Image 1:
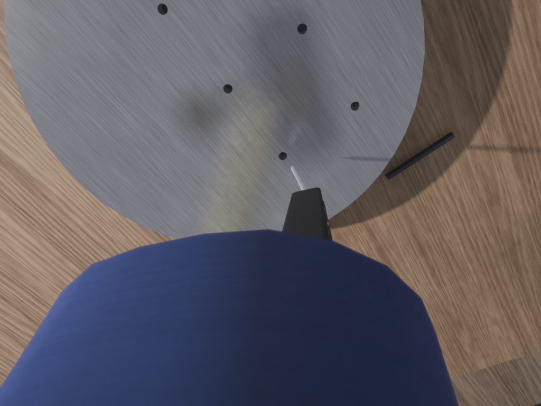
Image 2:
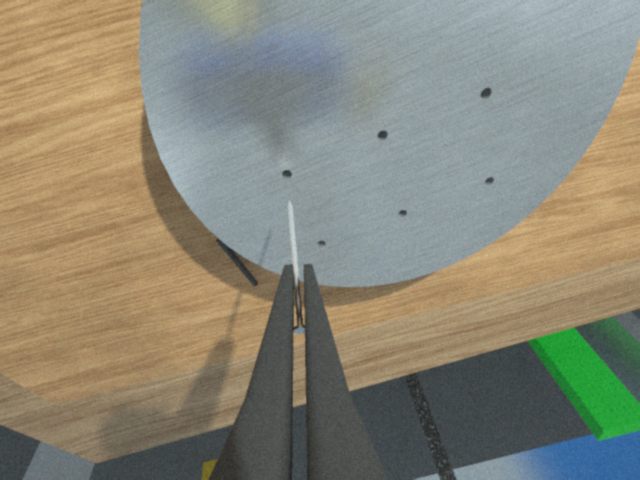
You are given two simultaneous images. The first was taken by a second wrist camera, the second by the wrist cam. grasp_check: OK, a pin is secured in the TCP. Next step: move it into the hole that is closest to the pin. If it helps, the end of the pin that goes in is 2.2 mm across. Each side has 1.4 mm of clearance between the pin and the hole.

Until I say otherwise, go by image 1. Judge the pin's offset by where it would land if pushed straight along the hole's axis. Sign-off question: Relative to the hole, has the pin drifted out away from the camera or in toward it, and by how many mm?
In toward the camera, 1.5 mm

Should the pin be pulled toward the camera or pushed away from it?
pushed

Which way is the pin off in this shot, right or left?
It's off to the right.

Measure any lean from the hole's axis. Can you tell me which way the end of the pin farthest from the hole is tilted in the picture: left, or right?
Right

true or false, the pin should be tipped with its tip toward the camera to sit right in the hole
true

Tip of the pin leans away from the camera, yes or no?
Yes
